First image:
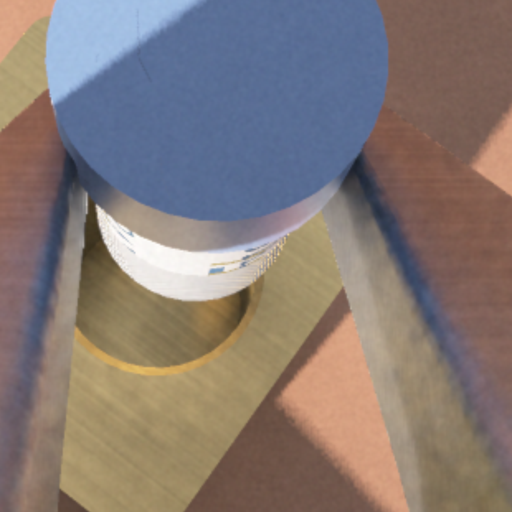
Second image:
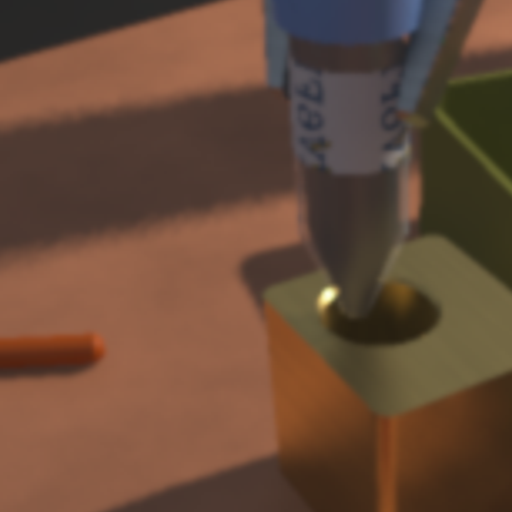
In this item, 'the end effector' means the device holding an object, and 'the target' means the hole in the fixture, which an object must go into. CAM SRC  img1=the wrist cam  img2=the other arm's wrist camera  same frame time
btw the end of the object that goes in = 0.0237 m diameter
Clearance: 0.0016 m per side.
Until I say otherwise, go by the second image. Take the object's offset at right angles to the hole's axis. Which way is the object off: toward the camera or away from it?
Toward the camera, 1.9 mm.
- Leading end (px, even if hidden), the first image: x=189, y=236
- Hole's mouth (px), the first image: x=156, y=265
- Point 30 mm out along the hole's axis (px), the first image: x=158, y=222
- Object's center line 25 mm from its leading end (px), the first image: x=195, y=196
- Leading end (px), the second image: x=355, y=310
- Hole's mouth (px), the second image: x=379, y=309
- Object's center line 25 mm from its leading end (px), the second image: x=353, y=213
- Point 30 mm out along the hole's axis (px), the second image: x=379, y=192
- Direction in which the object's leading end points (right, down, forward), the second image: [-0.02, 0.72, 0.69]
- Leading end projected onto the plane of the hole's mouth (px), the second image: x=356, y=314
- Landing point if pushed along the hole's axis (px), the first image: x=189, y=237
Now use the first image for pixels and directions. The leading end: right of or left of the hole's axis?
Right
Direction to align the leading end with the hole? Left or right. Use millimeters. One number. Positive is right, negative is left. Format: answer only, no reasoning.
-4.4
